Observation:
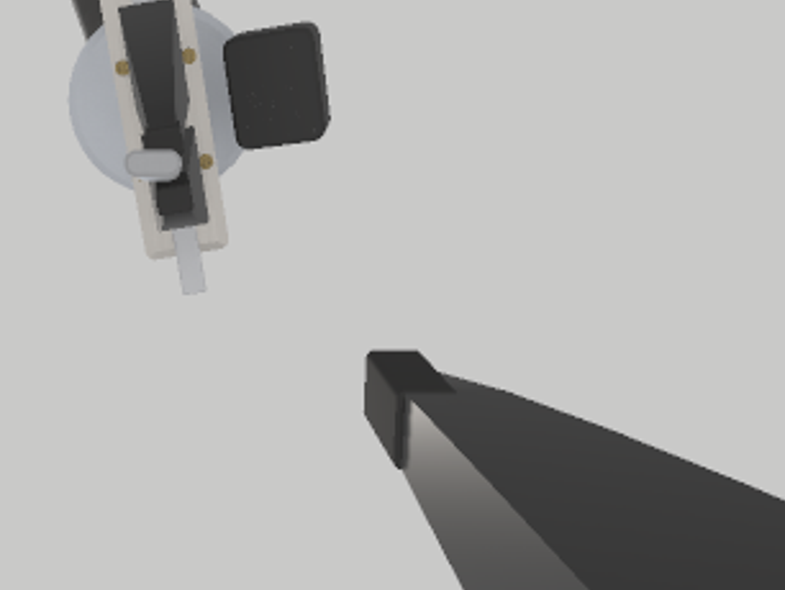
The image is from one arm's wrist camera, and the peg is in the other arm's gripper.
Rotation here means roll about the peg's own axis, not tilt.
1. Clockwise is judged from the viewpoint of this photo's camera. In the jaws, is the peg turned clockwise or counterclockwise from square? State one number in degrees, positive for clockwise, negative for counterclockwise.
+10
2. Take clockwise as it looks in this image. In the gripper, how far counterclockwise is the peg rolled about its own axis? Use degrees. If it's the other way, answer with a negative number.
-10
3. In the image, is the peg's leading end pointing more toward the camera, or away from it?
Toward
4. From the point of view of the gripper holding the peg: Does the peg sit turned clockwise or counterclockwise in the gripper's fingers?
Counterclockwise
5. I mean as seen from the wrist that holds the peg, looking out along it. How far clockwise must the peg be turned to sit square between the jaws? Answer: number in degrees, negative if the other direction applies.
+10
